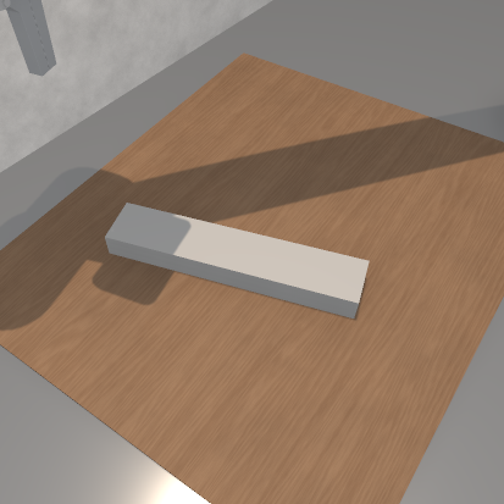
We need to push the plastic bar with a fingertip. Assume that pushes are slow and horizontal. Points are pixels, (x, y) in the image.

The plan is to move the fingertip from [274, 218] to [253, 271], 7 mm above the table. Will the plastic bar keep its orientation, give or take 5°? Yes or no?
No
